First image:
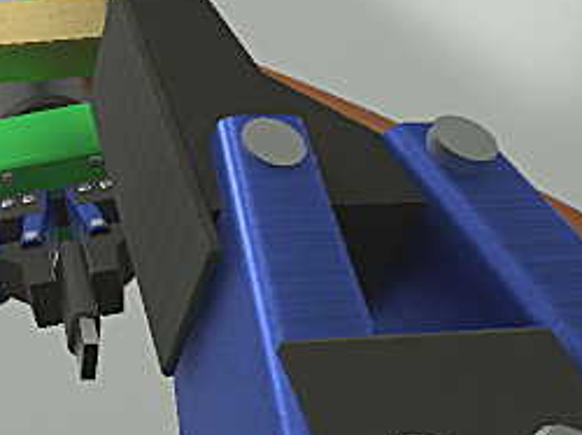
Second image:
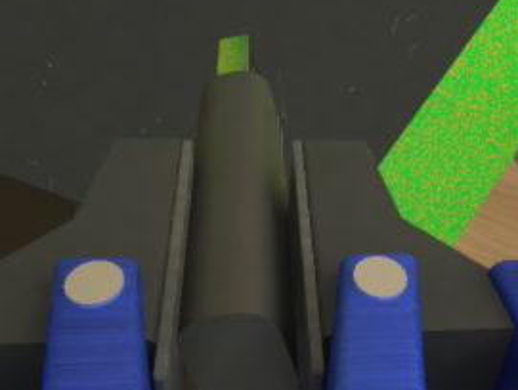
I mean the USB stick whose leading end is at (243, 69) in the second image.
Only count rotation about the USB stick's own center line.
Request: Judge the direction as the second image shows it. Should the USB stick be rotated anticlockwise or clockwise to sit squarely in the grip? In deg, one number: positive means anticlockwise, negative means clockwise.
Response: -15
